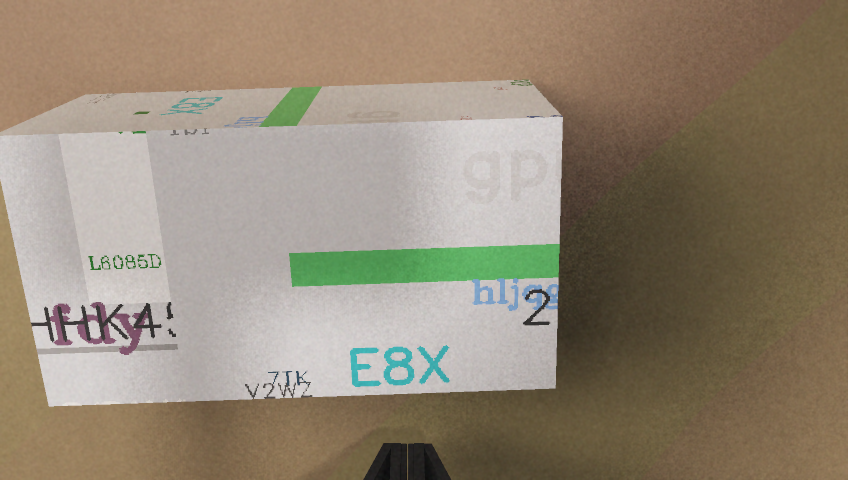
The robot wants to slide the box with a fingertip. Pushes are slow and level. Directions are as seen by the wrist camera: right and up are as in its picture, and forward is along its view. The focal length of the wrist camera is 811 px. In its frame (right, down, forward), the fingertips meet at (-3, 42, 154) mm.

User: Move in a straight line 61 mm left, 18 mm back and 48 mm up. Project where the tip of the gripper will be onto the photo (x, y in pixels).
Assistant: (39, 205)

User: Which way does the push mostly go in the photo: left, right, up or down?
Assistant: left

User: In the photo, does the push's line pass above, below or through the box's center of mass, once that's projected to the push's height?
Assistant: Below it

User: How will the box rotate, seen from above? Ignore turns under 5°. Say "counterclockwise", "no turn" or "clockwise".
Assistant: clockwise
